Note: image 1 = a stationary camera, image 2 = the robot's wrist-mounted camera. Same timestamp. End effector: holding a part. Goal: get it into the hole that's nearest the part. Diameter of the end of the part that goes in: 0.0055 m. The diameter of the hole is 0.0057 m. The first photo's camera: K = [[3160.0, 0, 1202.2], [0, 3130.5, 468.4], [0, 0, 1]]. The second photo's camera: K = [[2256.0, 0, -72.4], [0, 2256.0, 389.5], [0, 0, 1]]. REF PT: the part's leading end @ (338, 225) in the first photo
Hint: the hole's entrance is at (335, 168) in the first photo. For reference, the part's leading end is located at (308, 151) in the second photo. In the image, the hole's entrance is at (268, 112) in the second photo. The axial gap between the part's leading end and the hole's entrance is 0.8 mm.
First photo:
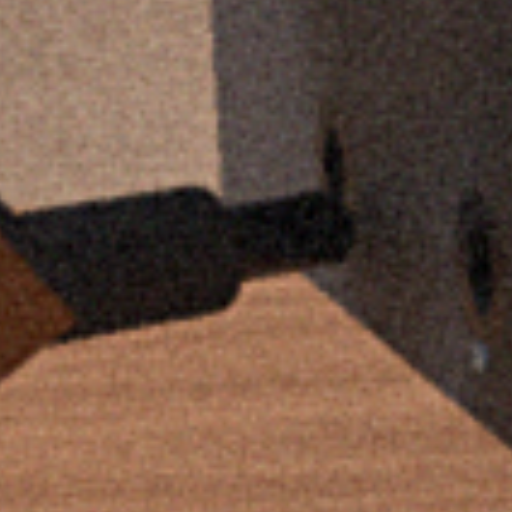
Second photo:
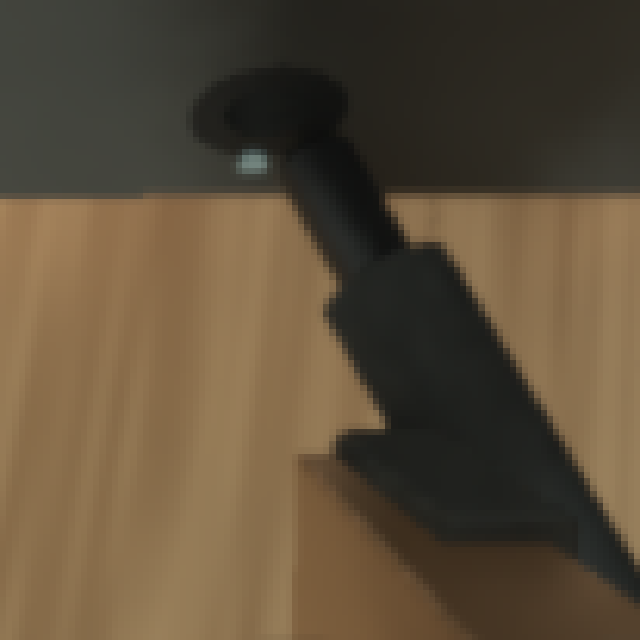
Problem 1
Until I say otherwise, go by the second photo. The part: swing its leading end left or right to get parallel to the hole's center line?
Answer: right
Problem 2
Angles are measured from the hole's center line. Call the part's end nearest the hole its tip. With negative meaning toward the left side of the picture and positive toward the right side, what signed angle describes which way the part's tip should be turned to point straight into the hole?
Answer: +21°
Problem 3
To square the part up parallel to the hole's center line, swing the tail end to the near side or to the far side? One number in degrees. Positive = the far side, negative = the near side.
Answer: -5
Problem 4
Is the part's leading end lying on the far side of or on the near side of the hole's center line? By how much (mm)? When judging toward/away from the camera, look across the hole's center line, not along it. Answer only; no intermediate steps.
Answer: far side, 4.2 mm
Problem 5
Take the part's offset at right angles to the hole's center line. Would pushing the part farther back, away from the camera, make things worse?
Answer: Yes
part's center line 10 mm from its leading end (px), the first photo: (216, 247)
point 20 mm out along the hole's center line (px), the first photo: (42, 189)
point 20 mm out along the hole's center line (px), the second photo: (300, 382)
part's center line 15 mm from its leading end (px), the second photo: (415, 334)
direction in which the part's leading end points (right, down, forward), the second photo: [-0.39, -0.83, 0.40]
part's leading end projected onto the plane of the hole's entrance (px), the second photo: (307, 141)
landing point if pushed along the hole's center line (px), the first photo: (350, 224)
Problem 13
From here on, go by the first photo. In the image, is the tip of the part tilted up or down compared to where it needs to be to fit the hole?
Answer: up
